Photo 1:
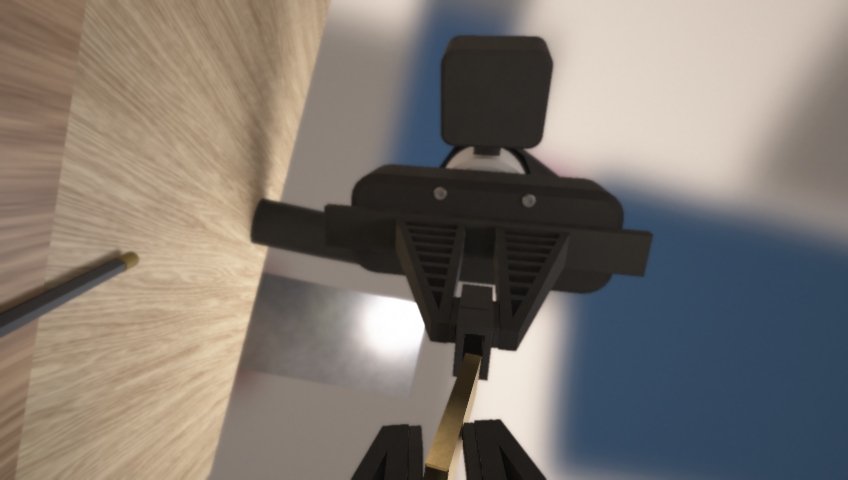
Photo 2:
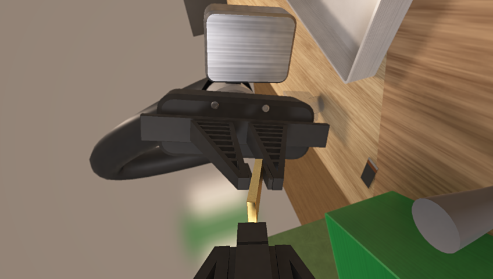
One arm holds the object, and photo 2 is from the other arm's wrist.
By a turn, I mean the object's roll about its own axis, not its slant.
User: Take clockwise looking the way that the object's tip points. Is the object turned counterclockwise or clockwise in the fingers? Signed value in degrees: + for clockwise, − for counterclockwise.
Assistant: +9

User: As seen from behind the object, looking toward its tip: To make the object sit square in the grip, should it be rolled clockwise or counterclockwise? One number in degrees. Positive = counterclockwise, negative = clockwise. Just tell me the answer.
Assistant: +9
